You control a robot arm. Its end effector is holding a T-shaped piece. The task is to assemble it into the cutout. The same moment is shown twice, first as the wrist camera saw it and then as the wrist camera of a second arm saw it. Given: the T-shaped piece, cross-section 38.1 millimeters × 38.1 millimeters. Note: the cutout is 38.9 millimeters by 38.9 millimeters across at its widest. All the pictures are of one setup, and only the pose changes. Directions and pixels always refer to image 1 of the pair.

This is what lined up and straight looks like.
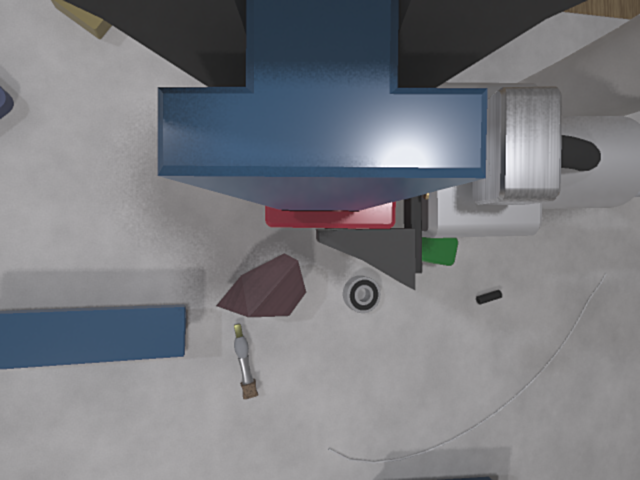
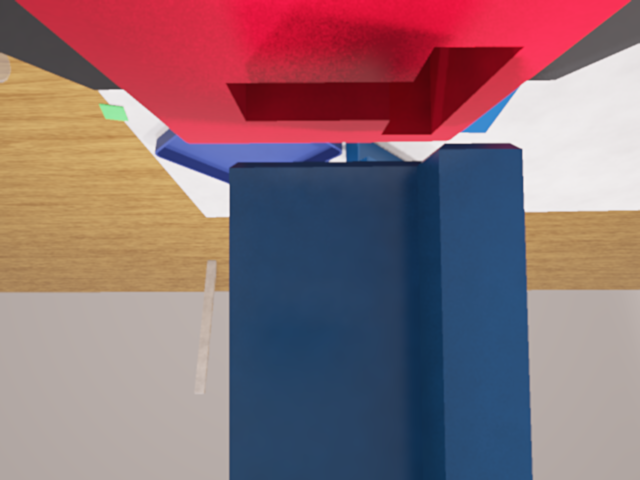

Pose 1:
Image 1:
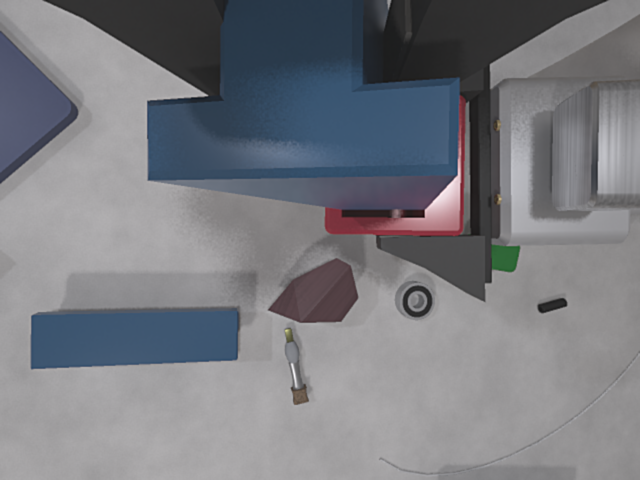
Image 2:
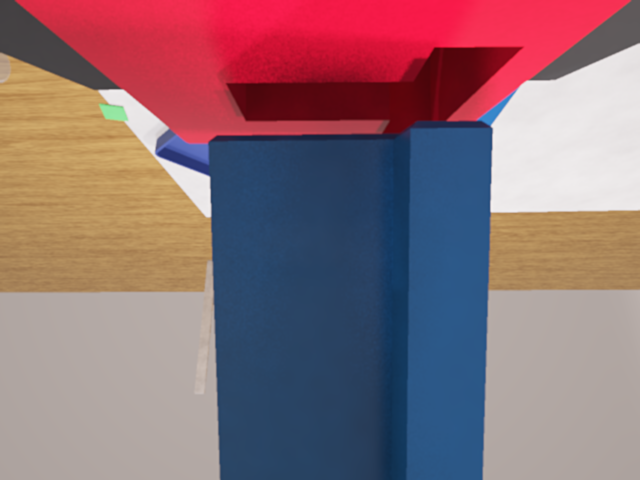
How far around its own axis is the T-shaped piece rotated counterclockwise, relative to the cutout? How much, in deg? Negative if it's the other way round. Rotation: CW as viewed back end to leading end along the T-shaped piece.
0
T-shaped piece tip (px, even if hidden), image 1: x=383, y=168
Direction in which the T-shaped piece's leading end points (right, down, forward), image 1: [0.24, -0.03, 0.97]

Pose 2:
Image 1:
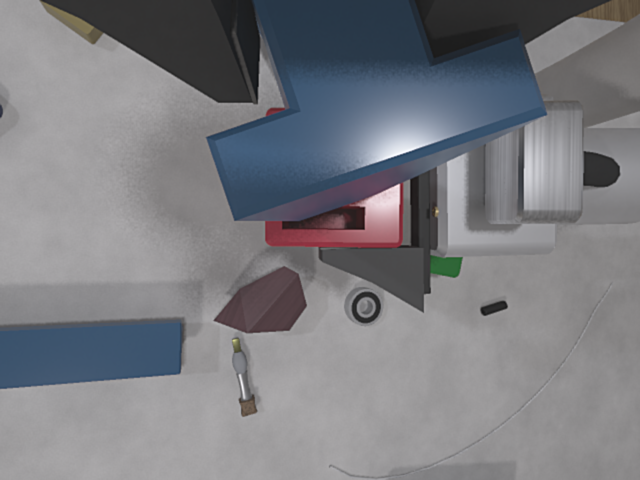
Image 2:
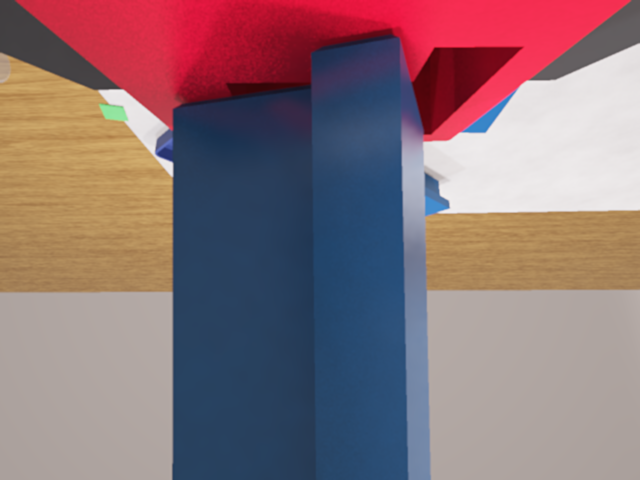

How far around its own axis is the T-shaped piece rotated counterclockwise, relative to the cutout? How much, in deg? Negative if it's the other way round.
19
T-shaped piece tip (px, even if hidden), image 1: x=324, y=169
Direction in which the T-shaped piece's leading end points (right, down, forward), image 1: [0.02, -0.03, 1.00]

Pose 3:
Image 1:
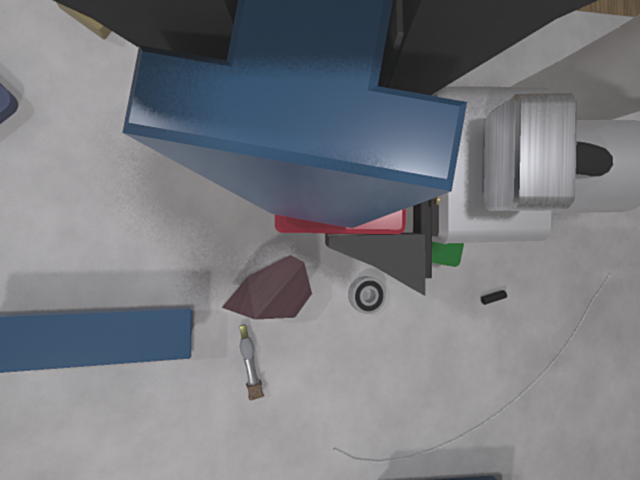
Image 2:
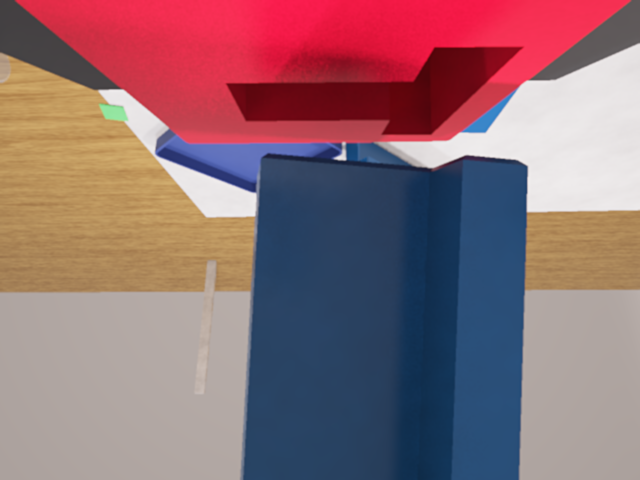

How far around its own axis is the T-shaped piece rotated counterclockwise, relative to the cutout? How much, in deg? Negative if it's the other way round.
-10
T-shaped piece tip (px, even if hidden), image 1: x=319, y=180
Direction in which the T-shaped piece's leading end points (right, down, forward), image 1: [0.02, 0.02, 1.00]

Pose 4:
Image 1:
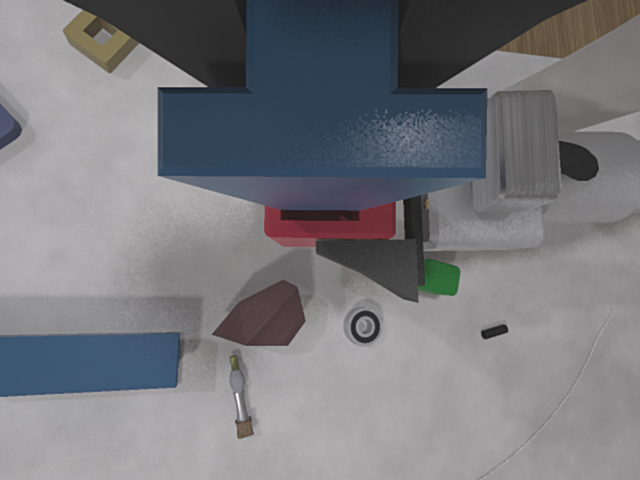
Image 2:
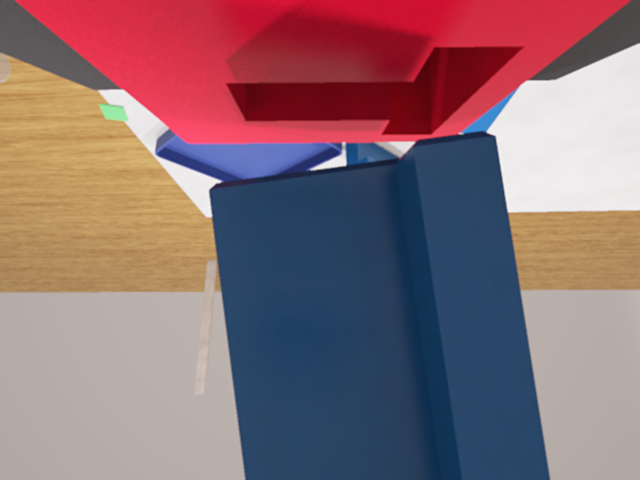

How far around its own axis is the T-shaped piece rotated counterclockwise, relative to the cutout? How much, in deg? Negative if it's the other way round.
0
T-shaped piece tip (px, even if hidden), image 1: x=320, y=169
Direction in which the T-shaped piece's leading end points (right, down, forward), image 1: [0.02, -0.03, 1.00]
